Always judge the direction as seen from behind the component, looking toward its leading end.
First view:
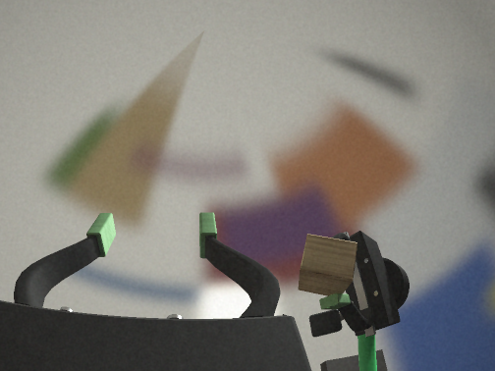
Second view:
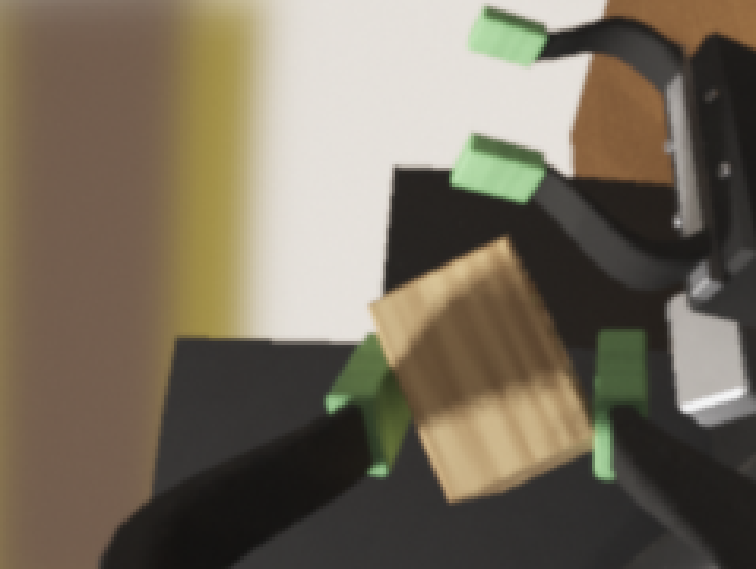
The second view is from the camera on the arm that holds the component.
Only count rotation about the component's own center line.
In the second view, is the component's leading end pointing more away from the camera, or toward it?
away

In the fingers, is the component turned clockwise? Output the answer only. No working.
no
